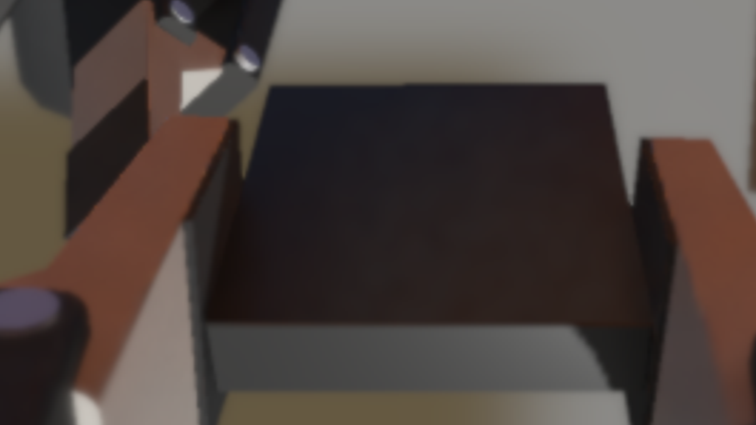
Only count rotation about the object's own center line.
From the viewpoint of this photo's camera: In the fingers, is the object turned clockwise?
no
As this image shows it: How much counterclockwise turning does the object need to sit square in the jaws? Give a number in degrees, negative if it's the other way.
-2.4
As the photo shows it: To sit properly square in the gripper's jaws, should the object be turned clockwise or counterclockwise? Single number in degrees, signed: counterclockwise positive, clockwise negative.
-2.4
